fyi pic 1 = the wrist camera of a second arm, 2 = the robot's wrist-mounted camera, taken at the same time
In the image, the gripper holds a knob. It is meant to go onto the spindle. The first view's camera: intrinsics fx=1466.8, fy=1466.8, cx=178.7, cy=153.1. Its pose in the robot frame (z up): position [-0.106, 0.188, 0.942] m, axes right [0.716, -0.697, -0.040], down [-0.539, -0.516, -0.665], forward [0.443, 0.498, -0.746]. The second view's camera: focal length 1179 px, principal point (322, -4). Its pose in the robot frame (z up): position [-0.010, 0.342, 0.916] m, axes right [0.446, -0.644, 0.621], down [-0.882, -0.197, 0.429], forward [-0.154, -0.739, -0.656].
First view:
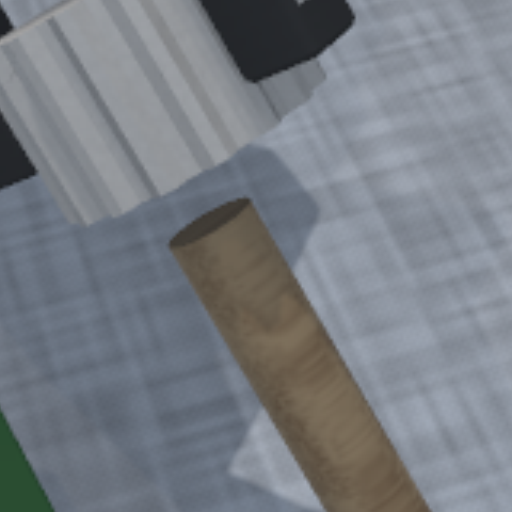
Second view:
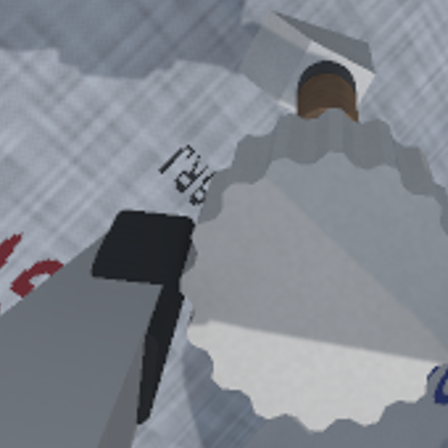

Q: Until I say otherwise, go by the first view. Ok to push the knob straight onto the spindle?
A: Not yet. Move the knob 2.4 mm left and 3.8 mm closer to the camera. Then guide it straight on.
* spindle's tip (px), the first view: (209, 222)
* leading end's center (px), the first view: (196, 146)
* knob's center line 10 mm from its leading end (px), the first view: (137, 45)
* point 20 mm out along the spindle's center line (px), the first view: (87, 15)
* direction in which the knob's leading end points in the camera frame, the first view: [0.50, 0.85, 0.16]
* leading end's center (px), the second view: (326, 231)
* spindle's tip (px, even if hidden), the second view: (329, 254)
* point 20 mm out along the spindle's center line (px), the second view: (330, 335)
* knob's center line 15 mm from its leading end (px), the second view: (325, 288)
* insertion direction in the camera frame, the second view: [0.00, -0.14, 0.99]
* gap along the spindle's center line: 5.4 mm
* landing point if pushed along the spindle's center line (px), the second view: (326, 213)
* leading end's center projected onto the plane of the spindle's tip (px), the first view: (228, 200)

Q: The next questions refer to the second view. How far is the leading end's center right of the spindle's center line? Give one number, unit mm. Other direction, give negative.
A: -0.3
